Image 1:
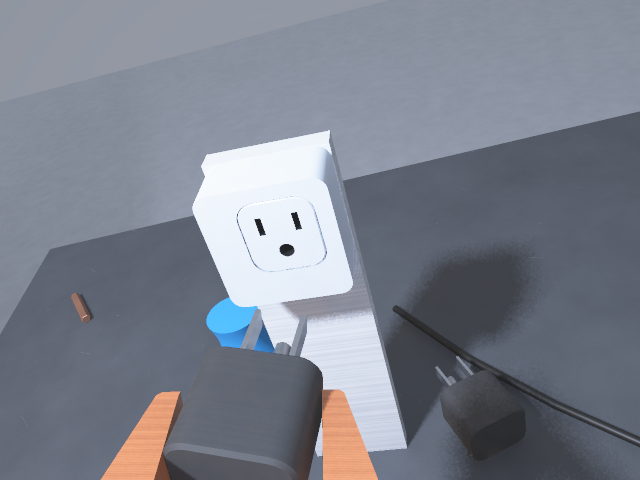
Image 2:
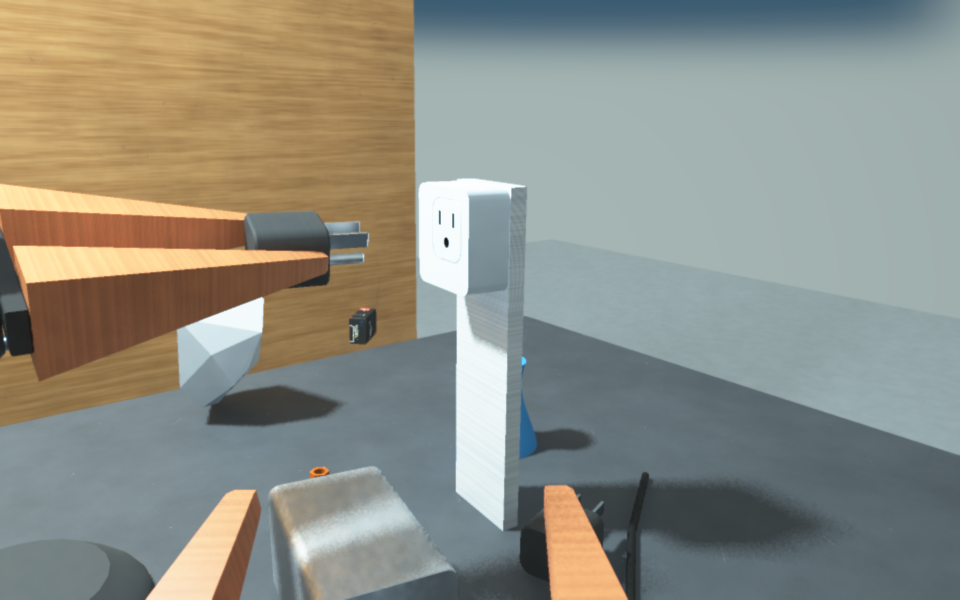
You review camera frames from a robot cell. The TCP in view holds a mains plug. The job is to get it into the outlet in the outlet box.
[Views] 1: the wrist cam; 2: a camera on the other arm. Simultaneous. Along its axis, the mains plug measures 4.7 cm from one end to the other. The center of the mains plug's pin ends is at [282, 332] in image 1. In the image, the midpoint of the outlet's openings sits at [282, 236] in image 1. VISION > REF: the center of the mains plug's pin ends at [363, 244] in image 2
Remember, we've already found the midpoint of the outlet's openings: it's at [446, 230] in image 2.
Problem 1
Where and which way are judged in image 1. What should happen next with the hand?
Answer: Swing the mains plug's tail end 7 degrees right and 3 degrees towards the camera, pivoting on its tip. Roll it 13 degrees counterclockwise, as seen from its tail end. Move the mains plug 5.2 mm left and 0.7 mm towards the camera. Then push it straight in.

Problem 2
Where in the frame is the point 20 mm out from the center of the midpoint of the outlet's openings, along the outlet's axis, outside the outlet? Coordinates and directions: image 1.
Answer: [275, 273]

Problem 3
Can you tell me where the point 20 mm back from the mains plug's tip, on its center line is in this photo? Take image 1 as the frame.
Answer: [264, 389]

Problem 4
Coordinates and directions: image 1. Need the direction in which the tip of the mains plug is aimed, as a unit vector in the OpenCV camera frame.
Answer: [0.19, -0.60, 0.78]

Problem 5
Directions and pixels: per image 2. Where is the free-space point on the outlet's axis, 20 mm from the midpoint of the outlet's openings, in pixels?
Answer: [408, 233]

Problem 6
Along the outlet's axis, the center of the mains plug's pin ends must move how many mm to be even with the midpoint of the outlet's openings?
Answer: 43.8 mm

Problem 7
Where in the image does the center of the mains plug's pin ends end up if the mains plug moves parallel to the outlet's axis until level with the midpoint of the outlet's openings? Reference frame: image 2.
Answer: [451, 237]

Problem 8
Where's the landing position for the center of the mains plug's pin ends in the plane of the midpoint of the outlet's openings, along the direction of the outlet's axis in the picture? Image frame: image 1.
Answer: [297, 240]

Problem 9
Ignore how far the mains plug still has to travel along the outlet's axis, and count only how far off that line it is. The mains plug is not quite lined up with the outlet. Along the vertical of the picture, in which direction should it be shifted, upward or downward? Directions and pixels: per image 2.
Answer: Upward
